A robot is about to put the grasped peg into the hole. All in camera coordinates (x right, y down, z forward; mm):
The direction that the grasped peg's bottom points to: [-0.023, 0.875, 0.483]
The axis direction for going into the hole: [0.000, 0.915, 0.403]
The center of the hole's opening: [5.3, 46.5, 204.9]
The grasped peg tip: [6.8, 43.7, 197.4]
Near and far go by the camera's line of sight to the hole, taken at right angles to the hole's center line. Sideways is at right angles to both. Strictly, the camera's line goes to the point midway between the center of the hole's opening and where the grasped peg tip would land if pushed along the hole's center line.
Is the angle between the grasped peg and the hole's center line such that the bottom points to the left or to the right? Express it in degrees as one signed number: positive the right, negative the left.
-1
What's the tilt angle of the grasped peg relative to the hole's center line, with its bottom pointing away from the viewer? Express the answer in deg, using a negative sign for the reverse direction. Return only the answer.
5
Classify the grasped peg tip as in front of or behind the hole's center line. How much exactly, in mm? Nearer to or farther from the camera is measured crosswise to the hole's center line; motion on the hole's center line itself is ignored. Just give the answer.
5.6 mm in front
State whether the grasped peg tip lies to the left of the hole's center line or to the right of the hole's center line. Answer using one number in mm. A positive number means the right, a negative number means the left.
1.8
